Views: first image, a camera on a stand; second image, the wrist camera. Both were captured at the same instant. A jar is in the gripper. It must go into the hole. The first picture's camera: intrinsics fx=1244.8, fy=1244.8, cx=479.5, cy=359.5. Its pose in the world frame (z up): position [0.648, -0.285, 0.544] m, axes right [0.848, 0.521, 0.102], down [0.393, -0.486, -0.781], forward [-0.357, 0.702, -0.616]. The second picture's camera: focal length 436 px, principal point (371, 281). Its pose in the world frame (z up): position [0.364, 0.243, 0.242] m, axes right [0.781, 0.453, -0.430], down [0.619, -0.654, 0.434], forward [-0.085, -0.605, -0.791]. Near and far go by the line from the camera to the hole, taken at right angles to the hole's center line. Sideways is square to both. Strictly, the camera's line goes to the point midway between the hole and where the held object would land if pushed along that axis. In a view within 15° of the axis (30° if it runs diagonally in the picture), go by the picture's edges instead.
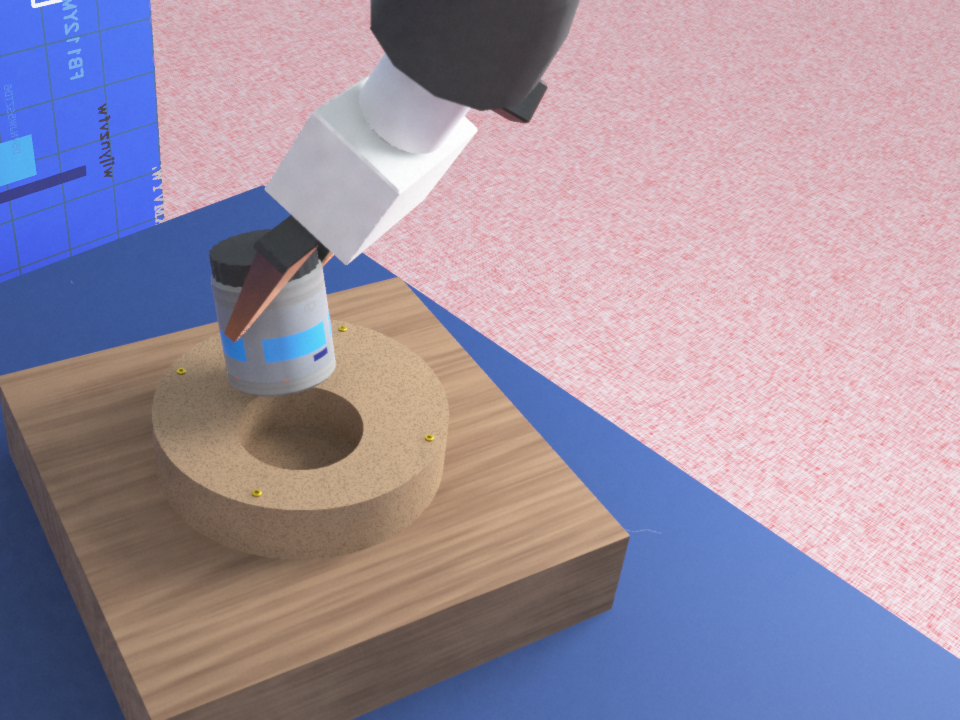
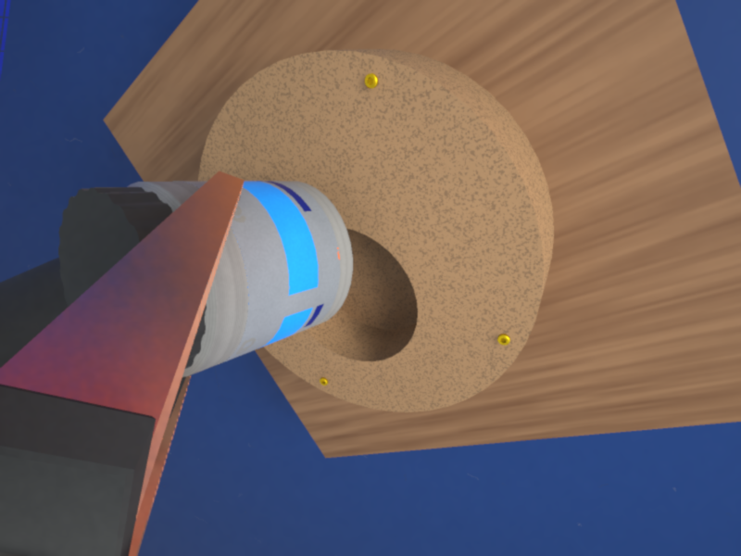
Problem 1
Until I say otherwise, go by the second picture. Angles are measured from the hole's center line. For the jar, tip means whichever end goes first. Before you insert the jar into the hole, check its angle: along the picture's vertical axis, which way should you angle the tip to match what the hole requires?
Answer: Up
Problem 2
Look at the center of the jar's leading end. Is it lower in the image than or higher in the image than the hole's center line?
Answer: higher
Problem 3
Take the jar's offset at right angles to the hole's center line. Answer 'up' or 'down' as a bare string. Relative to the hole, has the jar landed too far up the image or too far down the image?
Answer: up
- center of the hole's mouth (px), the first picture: (300, 426)
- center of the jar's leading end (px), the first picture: (282, 373)
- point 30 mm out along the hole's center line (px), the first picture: (301, 383)
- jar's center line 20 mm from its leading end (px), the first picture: (277, 340)
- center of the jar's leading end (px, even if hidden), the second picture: (298, 254)
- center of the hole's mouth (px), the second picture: (346, 298)
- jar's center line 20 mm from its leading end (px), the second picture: (259, 262)
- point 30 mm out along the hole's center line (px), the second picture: (309, 334)
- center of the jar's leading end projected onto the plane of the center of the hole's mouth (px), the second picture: (317, 241)
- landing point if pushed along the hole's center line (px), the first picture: (282, 394)
